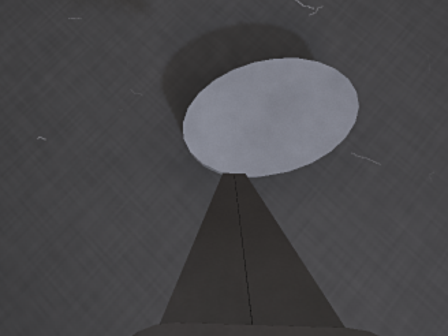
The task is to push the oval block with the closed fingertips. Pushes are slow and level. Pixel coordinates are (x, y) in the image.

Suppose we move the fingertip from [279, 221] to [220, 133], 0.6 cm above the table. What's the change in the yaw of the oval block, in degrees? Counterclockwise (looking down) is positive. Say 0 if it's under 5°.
-30
